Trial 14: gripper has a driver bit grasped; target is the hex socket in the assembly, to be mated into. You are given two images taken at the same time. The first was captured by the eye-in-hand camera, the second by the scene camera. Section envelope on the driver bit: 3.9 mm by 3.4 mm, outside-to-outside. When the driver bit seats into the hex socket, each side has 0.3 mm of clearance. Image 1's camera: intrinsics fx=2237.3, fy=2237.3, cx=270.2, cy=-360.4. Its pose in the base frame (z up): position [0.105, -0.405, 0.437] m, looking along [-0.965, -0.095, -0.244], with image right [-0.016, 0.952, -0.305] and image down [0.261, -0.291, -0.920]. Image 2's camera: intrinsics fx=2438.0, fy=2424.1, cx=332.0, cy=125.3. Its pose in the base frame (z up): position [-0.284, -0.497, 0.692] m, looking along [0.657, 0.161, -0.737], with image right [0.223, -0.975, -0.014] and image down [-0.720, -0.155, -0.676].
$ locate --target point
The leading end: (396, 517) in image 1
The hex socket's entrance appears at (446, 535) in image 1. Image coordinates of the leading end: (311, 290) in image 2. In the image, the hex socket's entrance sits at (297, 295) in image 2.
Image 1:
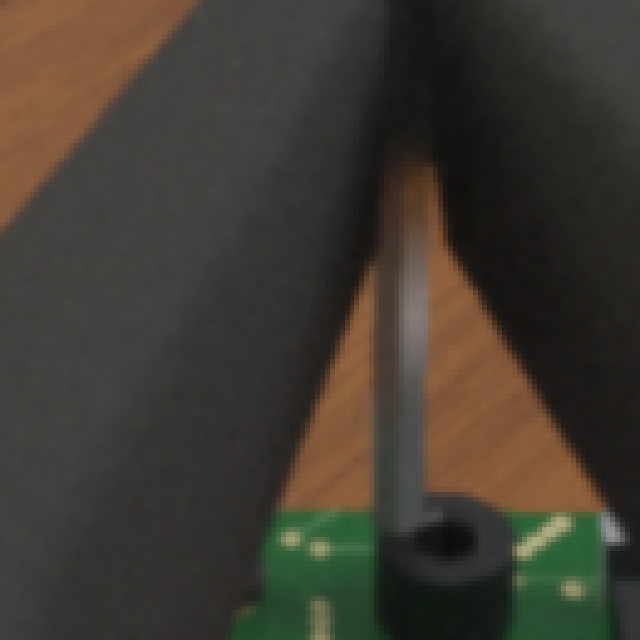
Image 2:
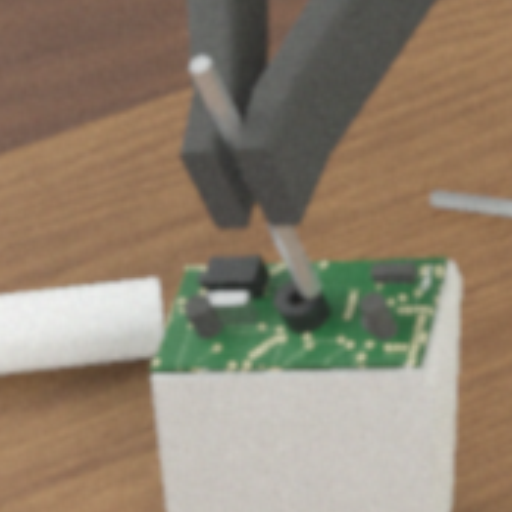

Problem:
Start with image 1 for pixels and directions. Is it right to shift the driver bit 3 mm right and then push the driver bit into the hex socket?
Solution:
Yes. It's already straight, so go ahead.
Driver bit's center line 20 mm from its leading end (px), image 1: (400, 235)
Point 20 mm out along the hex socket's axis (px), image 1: (452, 255)
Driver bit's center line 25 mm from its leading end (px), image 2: (266, 197)
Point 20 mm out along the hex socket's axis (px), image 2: (261, 222)
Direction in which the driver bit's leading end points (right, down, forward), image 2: [0.31, 0.69, 0.65]
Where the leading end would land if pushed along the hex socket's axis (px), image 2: (313, 295)
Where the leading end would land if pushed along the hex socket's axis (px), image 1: (395, 535)
